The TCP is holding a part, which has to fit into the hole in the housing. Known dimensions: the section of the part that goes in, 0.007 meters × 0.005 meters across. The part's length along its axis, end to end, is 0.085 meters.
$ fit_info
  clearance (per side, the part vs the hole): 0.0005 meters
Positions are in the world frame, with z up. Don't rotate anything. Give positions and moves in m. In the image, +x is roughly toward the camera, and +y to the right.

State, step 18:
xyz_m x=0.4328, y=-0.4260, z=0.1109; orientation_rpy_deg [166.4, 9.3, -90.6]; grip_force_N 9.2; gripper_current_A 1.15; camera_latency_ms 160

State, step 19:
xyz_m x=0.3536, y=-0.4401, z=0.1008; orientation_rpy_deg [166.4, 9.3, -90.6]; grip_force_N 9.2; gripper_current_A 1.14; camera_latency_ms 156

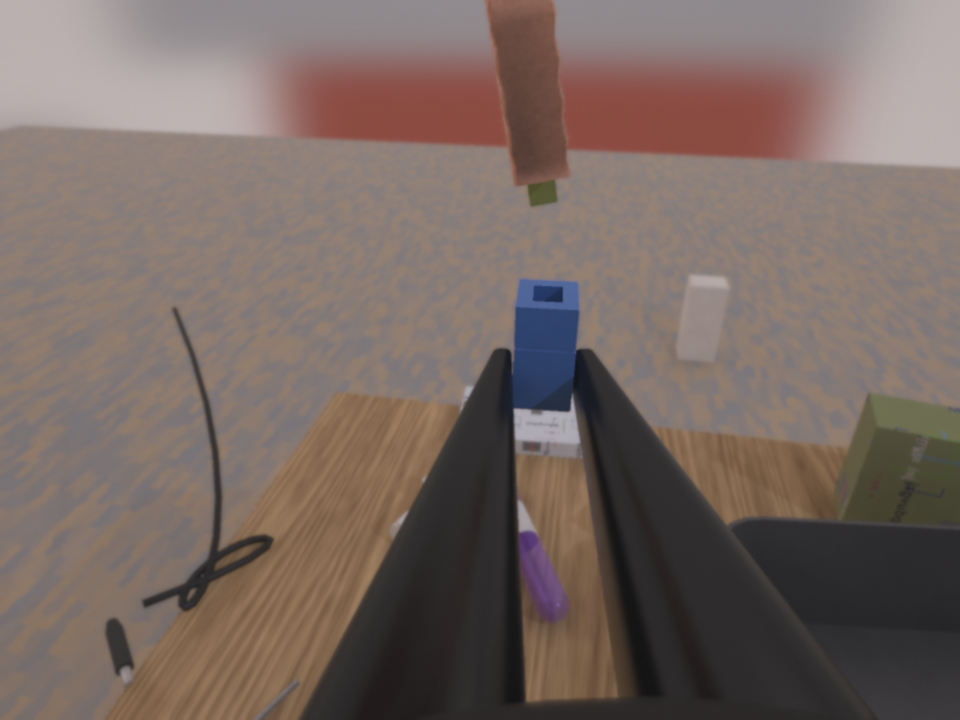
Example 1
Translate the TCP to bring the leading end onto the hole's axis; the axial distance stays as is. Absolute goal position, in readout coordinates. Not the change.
x=0.3528, y=-0.4378, z=0.1008
